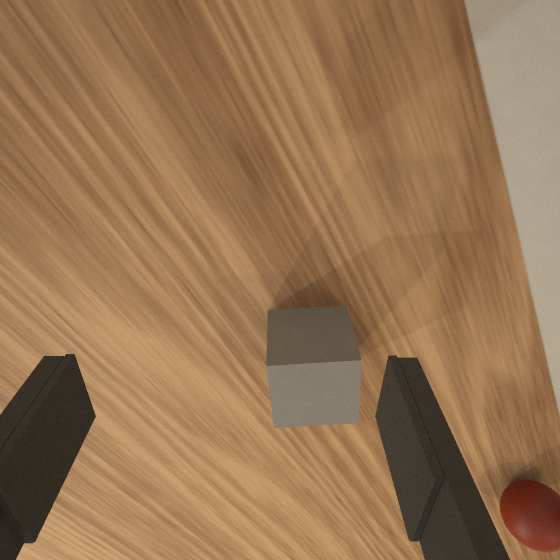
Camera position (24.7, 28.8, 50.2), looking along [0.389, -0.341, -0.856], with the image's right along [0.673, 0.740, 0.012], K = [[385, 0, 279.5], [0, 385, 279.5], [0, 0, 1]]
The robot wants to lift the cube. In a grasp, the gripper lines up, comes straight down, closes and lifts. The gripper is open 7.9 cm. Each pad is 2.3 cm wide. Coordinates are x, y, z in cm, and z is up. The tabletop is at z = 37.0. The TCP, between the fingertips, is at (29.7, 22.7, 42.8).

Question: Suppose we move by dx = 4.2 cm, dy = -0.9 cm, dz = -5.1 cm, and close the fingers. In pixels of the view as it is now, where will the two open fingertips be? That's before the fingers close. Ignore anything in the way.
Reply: (210, 356) and (392, 357)

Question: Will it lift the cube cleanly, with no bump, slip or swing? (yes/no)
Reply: yes
